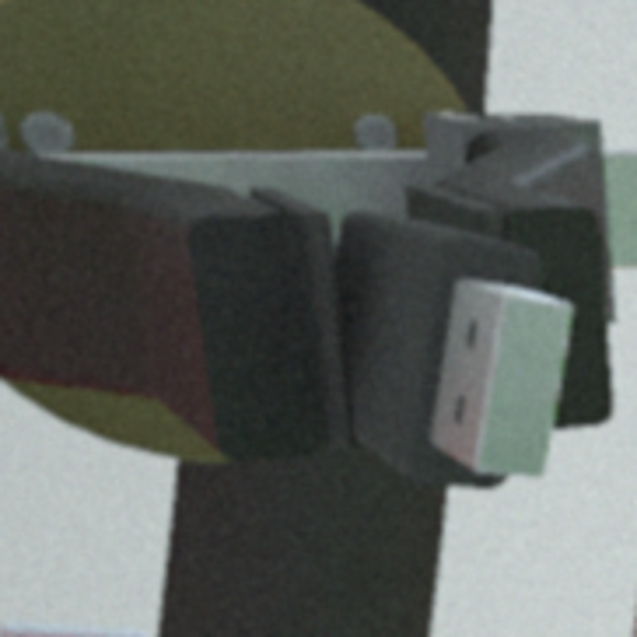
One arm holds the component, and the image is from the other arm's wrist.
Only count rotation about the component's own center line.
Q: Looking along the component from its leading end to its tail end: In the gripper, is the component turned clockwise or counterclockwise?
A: clockwise

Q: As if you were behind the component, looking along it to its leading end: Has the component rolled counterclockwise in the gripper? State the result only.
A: yes

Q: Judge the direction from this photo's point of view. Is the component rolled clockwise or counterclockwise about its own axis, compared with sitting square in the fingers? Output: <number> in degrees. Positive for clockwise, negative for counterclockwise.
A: 14

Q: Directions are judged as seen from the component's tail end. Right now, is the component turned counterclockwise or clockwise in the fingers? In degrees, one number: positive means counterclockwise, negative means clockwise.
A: 14
